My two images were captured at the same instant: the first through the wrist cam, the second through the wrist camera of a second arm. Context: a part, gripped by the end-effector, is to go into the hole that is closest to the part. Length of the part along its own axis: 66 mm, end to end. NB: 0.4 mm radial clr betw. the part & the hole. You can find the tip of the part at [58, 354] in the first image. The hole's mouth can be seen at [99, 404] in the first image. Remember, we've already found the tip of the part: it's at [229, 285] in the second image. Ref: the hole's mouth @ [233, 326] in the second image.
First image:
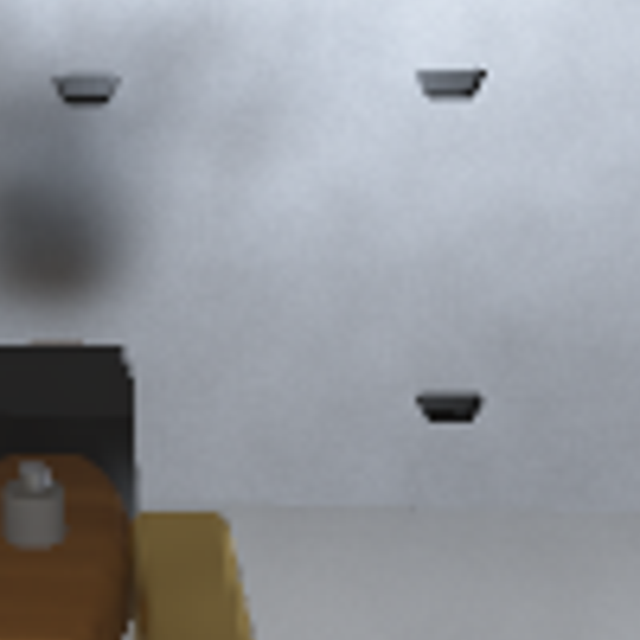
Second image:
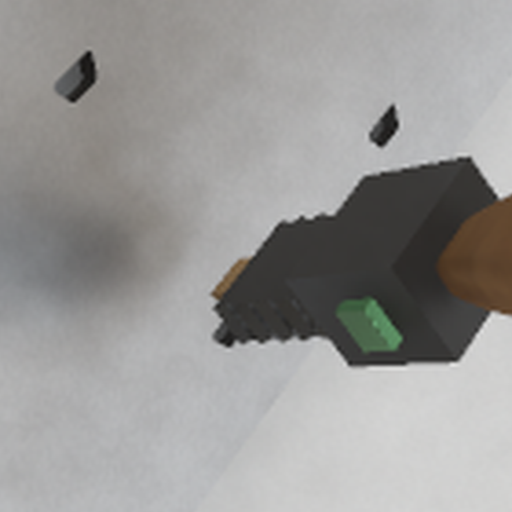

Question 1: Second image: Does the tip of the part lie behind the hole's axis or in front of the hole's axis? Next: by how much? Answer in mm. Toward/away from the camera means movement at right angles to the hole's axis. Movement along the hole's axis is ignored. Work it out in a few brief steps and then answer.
The second image: tip at [229, 285], hole at [233, 326]
The first image: tip at [58, 354], hole at [99, 404]
Let g be the gap along the axis, d the offset away from the second image's camera, and s the offset downward in the second image
s ≈ -4.5 mm
In the second image it looks -0.8 mm out along the axis: 0.72 g + 0.69 d + 0.01 s = -0.8
In the first image it looks -4.3 mm across the axis (right is positive): 0.74 d - 0.68 s = -4.3
Solving: g = 8.5 mm, d = -9.9 mm
So: 9.9 mm in front

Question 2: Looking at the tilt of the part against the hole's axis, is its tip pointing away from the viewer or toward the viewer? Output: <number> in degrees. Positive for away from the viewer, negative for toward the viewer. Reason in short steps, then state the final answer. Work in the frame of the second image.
Tip at [229, 285]
30 mm back along its center line: [442, 260]
If it were straight, that would be at [464, 297]
The difference has a component of 20.2 px toward the viewer
At about 6.66 px/mm, that's 20.2 / 6.66 = 3.0 mm
Its tail end leans asin(3.0 / 30) = 6° that way, so its tip points away from the viewer
So: +6

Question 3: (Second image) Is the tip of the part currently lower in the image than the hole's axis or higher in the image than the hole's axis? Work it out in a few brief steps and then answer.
Tip at [229, 285], hole at [233, 326]
Gap along the axis ≈ 8.6 mm
Pushed straight in, it lands at [173, 282]
Its miss has a component of 39.6 px toward the top of the picture
Scale that way ≈ 8.81 px/mm
Offset = 39.6 / 8.81 = 4.5 mm
So: Higher

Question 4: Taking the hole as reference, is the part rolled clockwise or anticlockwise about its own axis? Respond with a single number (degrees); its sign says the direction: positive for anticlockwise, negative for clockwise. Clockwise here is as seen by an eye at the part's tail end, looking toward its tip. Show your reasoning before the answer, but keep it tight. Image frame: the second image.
Across its tip, its midline runs from [223, 277] to [235, 293]
Matched to the hole, that would run from [223, 277] to [235, 293]
So it's rolled about 0°
So: 0

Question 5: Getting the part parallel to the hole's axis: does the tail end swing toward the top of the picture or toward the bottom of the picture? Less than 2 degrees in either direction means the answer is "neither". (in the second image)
Down

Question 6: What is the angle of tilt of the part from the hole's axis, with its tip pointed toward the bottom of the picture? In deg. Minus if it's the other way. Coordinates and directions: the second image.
+6
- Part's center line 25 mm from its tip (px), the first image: [49, 445]
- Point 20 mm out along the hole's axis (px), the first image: [97, 505]
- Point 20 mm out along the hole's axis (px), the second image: [370, 337]
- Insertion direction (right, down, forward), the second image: [-0.63, 0.01, 0.77]
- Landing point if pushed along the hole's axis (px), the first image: [60, 316]
